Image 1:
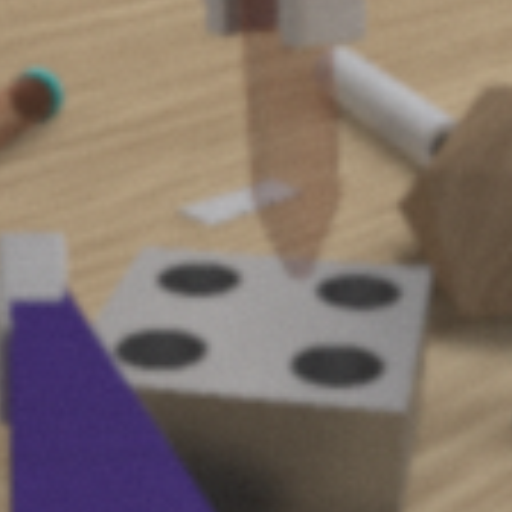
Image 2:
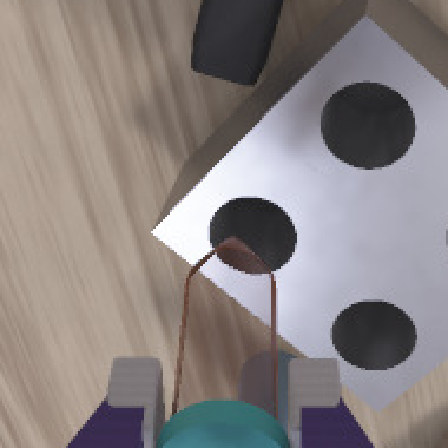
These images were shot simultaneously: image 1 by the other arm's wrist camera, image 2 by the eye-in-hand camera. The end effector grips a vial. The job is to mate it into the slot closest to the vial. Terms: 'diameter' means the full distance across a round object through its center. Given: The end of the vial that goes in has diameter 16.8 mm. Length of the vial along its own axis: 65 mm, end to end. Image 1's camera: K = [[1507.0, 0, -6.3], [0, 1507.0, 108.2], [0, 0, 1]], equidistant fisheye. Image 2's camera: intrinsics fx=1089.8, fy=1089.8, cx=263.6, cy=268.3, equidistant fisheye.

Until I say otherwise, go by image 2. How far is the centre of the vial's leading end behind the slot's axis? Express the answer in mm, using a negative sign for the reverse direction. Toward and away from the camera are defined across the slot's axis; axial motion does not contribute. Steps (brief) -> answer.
Image 2: leading end at (232, 246), slot at (252, 236)
Image 1: leading end at (299, 277), slot at (337, 365)
Let g be the gap along the axis, d the offset away from image 2's camera, and s the offset to the right in image 2
s ≈ -3.2 mm
In image 2 it looks 3.0 mm out along the axis: 0.51 g + 0.86 d + 0.01 s = 3.0
In image 1 it looks 16.6 mm out along the axis: 0.89 g + 0.15 d + 0.43 s = 16.6
Solving: g = 21.8 mm, d = -9.4 mm
Final answer: -9.4
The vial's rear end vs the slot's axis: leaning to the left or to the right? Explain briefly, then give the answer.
Leading end at (232, 246)
50 mm back along its center line: (225, 410)
If it were straight, that would be at (180, 405)
The difference has a component of 43.9 px to the right
At about 6.36 px/mm, that's 43.9 / 6.36 = 6.9 mm
Its rear end leans asin(6.9 / 50) = 8° that way, so its leading end points to the left
Final answer: right
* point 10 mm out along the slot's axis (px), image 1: (339, 320)
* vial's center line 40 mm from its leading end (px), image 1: (289, 70)
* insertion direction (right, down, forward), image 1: [0.05, 0.95, 0.30]
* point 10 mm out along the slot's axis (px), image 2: (245, 259)
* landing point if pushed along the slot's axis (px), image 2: (249, 195)
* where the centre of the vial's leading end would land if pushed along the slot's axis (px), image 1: (296, 378)
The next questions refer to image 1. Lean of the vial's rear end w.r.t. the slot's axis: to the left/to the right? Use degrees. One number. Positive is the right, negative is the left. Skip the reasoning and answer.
-4
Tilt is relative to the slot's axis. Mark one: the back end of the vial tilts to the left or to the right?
left
